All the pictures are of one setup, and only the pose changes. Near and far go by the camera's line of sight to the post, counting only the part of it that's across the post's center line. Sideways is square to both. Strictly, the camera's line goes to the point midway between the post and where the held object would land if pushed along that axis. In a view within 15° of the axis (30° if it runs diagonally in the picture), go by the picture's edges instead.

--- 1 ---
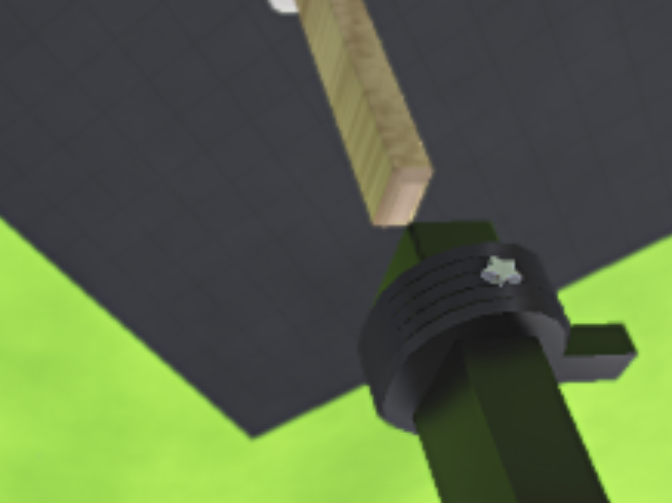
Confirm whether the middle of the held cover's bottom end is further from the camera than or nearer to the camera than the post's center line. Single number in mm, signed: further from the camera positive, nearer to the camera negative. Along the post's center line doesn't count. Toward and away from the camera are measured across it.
0.0

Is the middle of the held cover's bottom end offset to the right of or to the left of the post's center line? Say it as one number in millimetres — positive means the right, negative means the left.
0.0

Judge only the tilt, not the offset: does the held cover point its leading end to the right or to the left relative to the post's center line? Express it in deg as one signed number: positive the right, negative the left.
0.0

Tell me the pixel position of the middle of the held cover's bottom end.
(428, 265)

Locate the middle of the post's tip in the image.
(404, 204)

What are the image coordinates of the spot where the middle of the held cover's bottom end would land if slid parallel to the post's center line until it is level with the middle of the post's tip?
(404, 204)

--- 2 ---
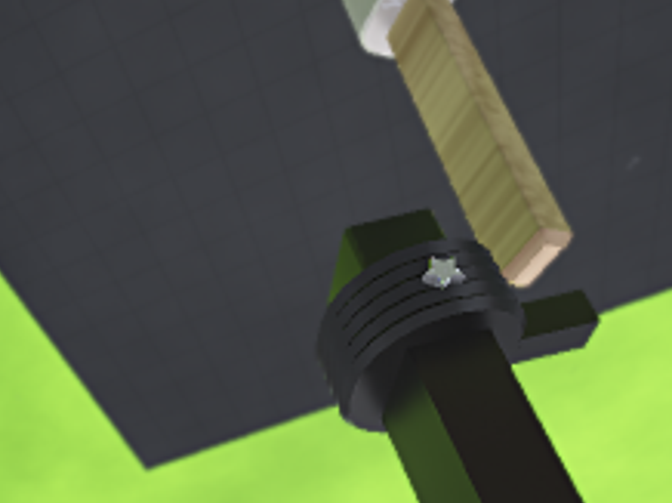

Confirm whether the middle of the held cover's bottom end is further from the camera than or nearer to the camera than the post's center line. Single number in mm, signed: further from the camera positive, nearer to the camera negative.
-17.5

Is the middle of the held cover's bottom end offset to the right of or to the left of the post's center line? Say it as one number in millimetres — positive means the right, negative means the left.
-16.6

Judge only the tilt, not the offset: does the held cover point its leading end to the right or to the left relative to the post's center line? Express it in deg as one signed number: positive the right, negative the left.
-3.8

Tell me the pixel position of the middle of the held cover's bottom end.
(375, 260)

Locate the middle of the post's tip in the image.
(536, 265)

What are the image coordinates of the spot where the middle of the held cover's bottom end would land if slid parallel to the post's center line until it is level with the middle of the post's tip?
(371, 249)

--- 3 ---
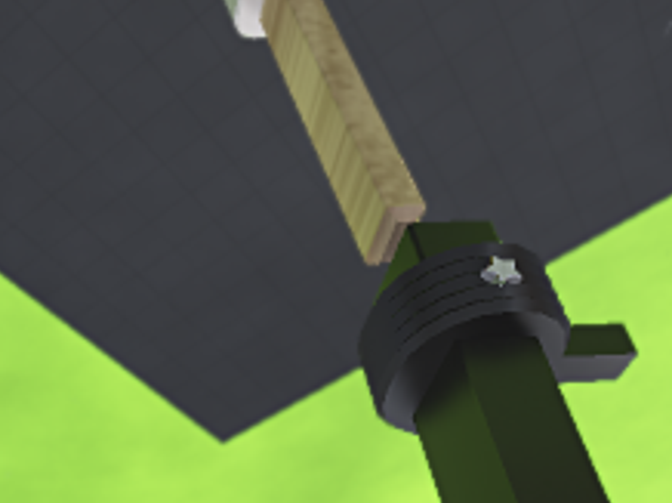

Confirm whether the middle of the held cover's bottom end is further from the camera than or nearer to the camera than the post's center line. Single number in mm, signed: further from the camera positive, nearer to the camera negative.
1.3

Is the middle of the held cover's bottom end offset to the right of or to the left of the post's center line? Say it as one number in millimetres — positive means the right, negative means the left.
2.0

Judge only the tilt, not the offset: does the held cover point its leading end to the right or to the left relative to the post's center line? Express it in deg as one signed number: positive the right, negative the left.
3.4

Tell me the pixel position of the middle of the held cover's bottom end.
(428, 265)

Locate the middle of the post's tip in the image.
(398, 242)

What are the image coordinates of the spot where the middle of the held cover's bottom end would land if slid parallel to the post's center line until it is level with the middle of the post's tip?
(415, 240)

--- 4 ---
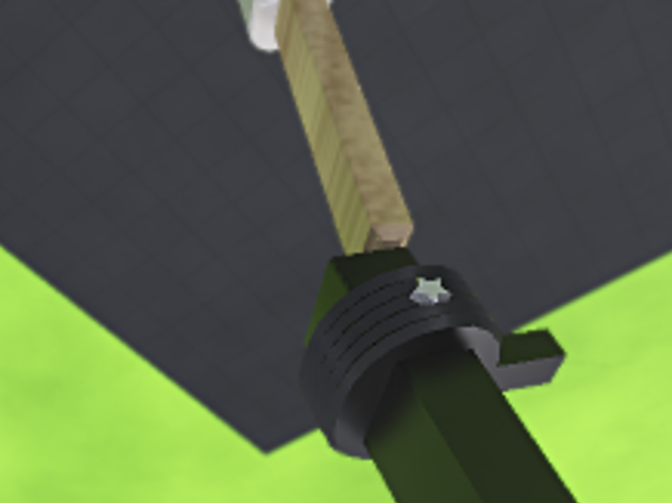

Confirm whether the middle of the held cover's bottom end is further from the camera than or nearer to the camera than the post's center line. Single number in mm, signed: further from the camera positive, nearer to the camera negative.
1.8

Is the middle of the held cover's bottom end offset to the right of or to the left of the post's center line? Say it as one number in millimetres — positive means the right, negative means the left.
-5.0

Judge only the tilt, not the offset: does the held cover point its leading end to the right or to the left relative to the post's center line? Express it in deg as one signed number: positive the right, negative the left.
-9.8

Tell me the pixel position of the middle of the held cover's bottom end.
(353, 296)

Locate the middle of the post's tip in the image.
(384, 260)

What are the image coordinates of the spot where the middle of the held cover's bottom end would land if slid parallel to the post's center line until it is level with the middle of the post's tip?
(349, 285)
